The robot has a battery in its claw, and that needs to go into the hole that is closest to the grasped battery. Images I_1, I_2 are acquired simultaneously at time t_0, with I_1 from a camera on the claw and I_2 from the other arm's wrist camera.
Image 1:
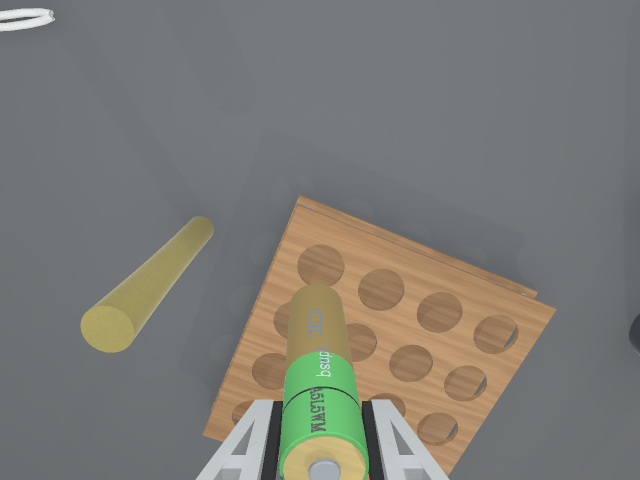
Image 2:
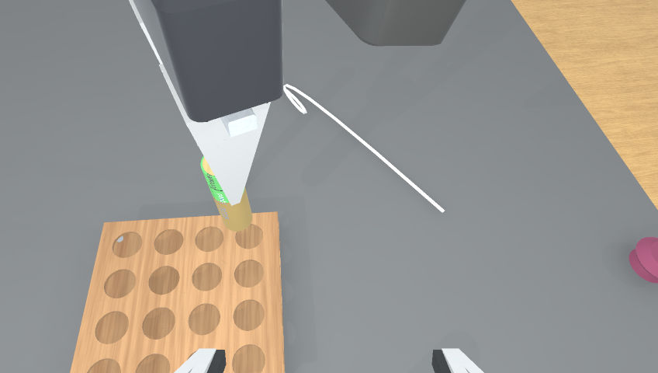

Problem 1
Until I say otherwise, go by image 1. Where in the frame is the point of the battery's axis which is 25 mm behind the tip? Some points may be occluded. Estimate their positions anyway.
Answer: (318, 349)

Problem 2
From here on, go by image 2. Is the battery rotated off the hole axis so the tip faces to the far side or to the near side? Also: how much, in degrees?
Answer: 2° to the far side

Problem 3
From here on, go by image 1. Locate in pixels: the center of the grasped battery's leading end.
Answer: (316, 306)

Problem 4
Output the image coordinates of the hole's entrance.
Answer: (320, 266)

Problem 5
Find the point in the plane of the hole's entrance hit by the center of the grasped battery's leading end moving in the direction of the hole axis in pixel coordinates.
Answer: (317, 275)

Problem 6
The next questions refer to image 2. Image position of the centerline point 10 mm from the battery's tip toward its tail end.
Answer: (235, 211)

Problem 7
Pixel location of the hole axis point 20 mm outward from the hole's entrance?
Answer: (245, 222)

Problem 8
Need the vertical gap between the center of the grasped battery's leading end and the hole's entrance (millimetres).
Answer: 26.7

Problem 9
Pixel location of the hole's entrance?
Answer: (249, 236)

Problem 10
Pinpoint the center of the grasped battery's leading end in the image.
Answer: (237, 218)

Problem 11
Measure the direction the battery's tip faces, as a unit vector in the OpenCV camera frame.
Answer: [-0.06, 0.50, 0.86]

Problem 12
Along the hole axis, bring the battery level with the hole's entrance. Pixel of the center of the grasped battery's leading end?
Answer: (243, 236)

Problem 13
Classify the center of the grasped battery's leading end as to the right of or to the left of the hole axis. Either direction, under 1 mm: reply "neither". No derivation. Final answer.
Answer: left

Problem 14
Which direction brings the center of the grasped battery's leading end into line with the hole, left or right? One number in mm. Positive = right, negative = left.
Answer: 4.0

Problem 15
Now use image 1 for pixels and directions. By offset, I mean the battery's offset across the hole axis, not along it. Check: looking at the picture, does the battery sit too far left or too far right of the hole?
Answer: Too far left

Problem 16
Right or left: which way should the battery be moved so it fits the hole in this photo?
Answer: right

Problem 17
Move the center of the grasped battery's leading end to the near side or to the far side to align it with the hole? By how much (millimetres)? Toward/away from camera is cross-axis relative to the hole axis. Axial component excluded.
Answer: 3.9 mm to the near side

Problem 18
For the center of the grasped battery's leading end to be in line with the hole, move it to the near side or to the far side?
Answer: near side
